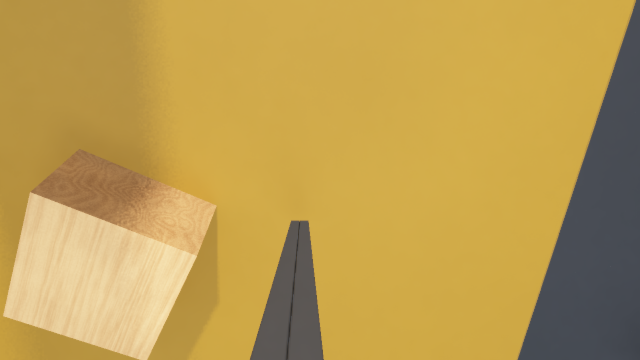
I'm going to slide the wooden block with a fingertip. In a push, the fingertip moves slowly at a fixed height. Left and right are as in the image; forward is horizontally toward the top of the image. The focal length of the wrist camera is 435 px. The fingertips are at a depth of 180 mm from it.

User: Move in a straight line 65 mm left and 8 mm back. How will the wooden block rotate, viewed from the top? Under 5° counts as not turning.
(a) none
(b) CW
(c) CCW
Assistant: c

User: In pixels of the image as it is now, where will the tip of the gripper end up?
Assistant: (148, 247)

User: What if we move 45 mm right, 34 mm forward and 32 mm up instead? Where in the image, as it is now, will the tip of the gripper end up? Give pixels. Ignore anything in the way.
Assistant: (437, 206)

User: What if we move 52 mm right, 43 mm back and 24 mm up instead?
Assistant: (426, 353)

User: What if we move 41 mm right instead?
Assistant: (400, 233)
